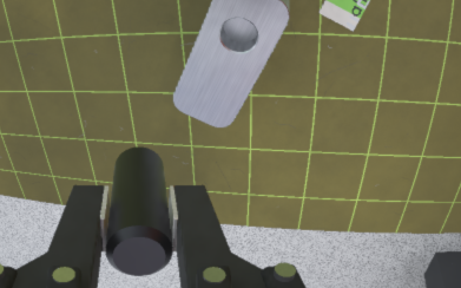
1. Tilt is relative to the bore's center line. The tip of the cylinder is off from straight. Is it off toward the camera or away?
away
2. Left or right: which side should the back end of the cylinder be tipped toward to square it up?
Left
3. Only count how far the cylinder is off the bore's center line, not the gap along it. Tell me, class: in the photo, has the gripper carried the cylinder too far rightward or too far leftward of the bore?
It has carried it too far leftward.
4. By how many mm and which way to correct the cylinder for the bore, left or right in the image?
18.6 mm right
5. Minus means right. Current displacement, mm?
18.6 mm
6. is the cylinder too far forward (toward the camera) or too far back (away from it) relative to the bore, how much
too far back, 19.6 mm
